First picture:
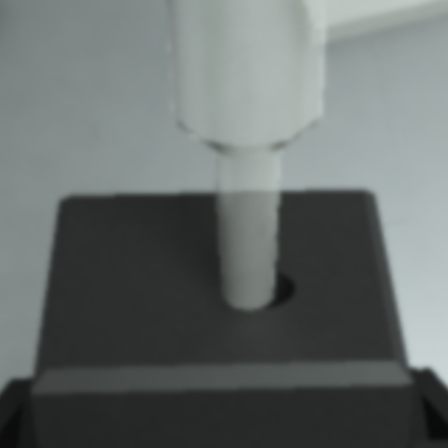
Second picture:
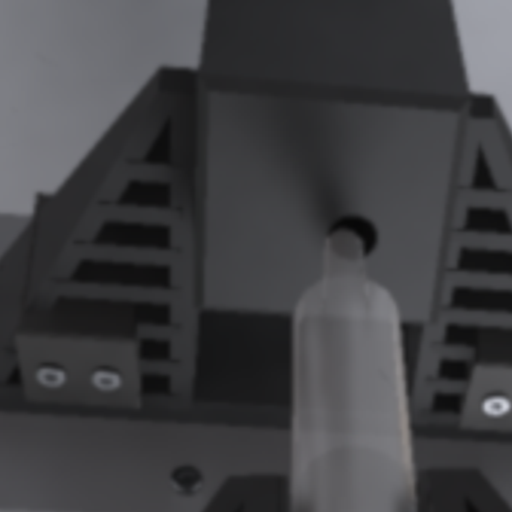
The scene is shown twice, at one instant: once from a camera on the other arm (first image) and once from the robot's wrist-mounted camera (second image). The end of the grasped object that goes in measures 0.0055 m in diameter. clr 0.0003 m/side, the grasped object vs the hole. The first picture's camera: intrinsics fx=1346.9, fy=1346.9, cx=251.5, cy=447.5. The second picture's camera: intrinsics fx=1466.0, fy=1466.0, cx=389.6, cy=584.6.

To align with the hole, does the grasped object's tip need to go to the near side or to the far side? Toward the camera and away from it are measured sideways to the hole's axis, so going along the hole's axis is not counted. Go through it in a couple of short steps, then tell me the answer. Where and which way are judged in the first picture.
The first picture: leading end at [248, 294], hole at [260, 288]
The second picture: leading end at [343, 246], hole at [353, 237]
Let g be the gap along the axis, d the offset away from the first picture's camera, and s the offset to the right in the first picture
s ≈ -1.1 mm
In the first picture it looks -0.5 mm out along the axis: 0.83 g + 0.56 d = -0.5
In the second picture it looks 1.0 mm out along the axis: 0.48 g - 0.87 d + 0.14 s = 1.0
Solving: g = 0.2 mm, d = -1.2 mm
Answer: far side
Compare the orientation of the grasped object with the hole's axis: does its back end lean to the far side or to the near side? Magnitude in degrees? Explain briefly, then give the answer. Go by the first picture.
Leading end at [248, 294]
20 mm back along its center line: [246, 82]
If it were straight, that would be at [246, 82]
The difference has a component of 0.6 px to the far side
At about 5.71 px/mm, that's 0.6 / 5.71 = 0.1 mm
Its back end leans asin(0.1 / 20) = 0° that way
Answer: 0°
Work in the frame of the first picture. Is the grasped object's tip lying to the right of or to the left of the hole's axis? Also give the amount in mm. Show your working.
Leading end at [248, 294], hole at [260, 288]
Gap along the axis ≈ 0.2 mm
Pushed straight in, it lands at [248, 296]
Its miss has a component of 12.2 px left
Scale that way ≈ 11.28 px/mm
Offset = 12.2 / 11.28 = 1.1 mm
Answer: 1.1 mm left
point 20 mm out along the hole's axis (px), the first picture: [260, 77]
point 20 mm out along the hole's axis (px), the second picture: [357, 324]
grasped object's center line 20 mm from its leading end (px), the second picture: [346, 332]
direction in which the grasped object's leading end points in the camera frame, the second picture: [-0.04, -0.66, 0.75]
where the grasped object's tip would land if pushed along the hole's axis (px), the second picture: [343, 245]
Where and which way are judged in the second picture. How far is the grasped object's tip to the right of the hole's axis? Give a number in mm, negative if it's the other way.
-1.3
